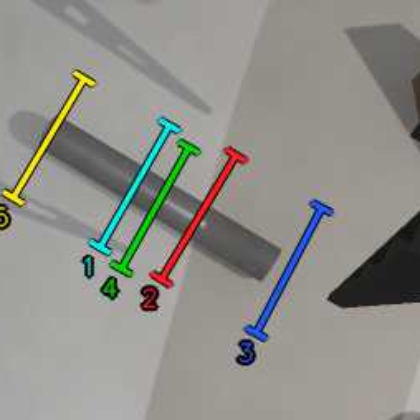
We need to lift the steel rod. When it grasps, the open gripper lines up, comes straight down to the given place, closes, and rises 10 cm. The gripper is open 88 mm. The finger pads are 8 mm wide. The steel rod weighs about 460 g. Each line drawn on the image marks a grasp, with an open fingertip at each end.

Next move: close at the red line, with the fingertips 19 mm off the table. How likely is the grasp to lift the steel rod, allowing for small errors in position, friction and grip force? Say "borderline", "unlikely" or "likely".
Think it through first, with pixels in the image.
Open fingertips: [161, 279] and [235, 155]
Way in: clear.
The fingers overlap it by 3 mm from their tips.
They meet a corner or a slope.
That's too steep for friction to hold.
Answer: unlikely
